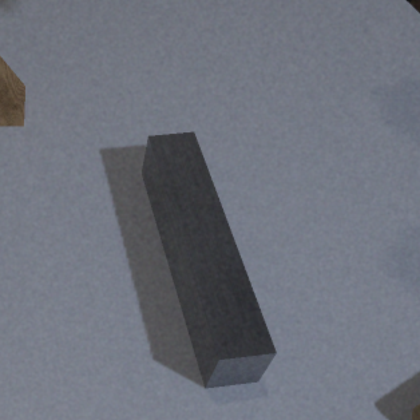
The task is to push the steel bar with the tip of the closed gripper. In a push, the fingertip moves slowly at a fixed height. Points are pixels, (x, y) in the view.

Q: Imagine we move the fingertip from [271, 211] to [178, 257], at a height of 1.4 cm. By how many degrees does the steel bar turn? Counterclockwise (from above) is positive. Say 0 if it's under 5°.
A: 15
